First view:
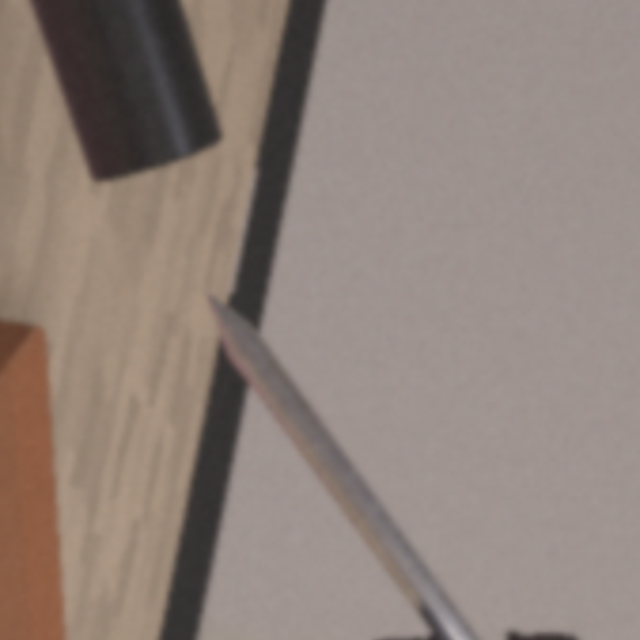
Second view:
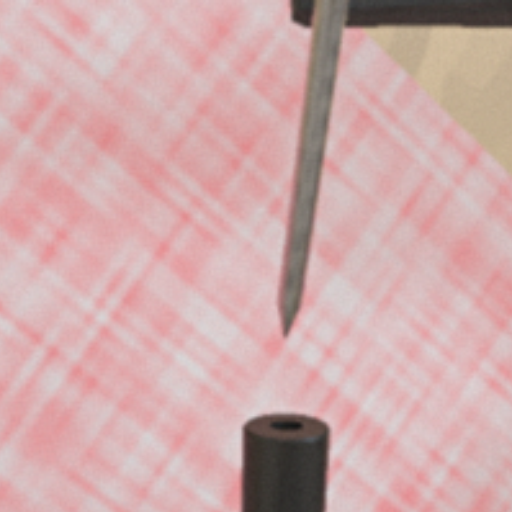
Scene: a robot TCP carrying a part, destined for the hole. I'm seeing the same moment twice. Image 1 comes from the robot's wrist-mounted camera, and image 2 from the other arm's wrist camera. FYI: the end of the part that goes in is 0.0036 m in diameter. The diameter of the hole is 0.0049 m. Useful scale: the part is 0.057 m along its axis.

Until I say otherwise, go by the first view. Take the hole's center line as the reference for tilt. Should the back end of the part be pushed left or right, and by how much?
Left, 19°
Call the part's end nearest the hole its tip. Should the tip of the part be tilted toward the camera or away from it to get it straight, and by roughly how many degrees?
Toward the camera, 3°
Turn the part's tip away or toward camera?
toward
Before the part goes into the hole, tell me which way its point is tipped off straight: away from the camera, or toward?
Away
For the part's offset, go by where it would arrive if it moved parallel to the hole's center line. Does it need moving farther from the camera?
No.
